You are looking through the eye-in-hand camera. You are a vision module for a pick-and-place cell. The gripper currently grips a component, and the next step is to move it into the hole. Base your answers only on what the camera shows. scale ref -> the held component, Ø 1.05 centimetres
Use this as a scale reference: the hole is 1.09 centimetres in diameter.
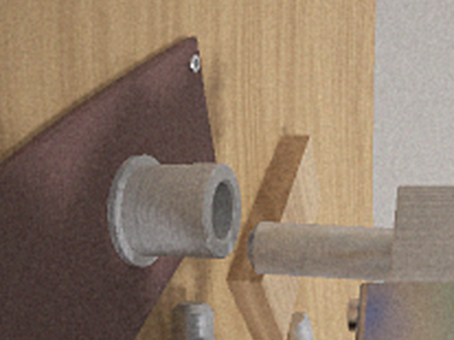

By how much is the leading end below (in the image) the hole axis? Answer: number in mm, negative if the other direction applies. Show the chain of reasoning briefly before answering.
Leading end at (252, 247), hole at (224, 211)
Gap along the axis ≈ 2.8 mm
Pushed straight in, it lands at (239, 246)
Its miss has a component of 35.2 px toward the bottom of the picture
Scale that way ≈ 5.16 px/mm
Offset = 35.2 / 5.16 = 6.8 mm
Answer: 6.8

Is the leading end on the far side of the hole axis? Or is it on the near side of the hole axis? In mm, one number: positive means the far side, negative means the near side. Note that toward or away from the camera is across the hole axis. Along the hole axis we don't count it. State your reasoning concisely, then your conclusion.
Leading end at (252, 247), hole at (224, 211)
Gap along the axis ≈ 2.8 mm
Pushed straight in, it lands at (239, 246)
Its miss has a component of 15.9 px to the far side
Scale that way ≈ 1.93 px/mm
Offset = 15.9 / 1.93 = 8.2 mm
Answer: 8.2

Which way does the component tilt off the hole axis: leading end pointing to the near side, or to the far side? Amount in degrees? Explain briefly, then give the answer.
If it were straight, the component would be seen about 69° from end-on
It's seen about 72° from end-on
Its rear end leans 72 - 69 = 3° to the far side, so its leading end points to the near side
Answer: near side, 3°
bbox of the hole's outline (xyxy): [213, 182, 235, 240]
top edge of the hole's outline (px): (226, 182)
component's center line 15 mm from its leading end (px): (324, 251)
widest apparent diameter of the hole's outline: 58 px
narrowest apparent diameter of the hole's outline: 23 px
